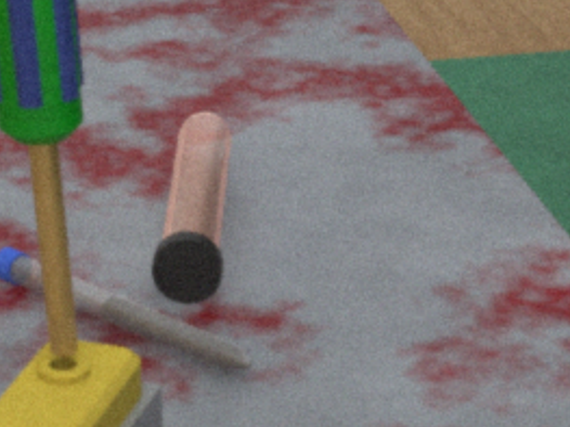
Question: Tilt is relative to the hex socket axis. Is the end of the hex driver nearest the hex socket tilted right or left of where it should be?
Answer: right
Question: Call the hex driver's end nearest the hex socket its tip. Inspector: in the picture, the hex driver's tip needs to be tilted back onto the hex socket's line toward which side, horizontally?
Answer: Left
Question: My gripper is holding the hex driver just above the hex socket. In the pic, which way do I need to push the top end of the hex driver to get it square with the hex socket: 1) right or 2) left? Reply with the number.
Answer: 1
